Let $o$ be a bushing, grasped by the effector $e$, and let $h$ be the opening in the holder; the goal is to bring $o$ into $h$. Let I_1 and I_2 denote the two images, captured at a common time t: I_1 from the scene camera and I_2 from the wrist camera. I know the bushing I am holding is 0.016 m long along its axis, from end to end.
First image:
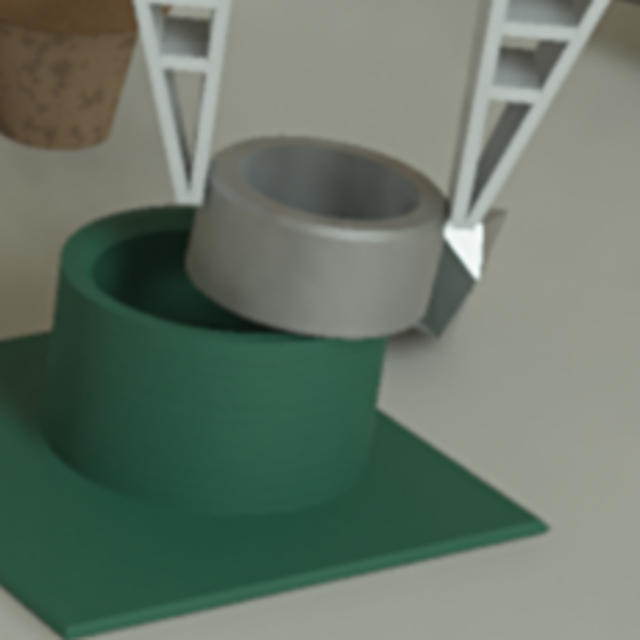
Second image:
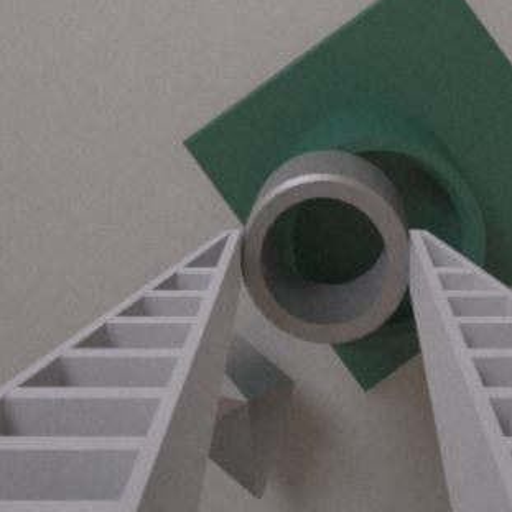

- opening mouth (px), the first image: (226, 271)
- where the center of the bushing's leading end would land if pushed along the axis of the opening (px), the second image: (329, 224)
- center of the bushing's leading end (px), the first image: (305, 283)
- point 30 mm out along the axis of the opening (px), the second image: (391, 320)
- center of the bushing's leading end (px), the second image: (329, 227)
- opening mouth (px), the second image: (378, 244)
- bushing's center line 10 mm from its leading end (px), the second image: (325, 248)
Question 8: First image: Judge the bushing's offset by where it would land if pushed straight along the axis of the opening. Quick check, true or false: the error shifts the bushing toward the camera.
True
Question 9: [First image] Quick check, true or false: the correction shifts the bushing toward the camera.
False
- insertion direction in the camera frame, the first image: [-0.02, 0.87, 0.50]
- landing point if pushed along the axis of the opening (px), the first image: (304, 291)
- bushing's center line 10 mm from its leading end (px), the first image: (321, 219)
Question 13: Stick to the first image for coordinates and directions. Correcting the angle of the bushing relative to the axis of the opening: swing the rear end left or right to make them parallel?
left
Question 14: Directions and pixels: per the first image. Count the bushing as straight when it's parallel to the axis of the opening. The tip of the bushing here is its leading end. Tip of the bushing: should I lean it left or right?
Right.
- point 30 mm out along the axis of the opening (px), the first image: (255, 75)
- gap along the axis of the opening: 1 mm
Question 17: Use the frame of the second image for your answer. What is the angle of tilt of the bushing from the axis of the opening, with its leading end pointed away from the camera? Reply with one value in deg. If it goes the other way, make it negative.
0
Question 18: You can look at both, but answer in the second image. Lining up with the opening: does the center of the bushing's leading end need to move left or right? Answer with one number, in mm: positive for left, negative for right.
-10
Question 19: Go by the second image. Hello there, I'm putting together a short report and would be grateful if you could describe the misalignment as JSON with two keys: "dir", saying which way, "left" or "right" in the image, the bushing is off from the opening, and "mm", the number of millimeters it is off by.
{"dir": "left", "mm": 10}
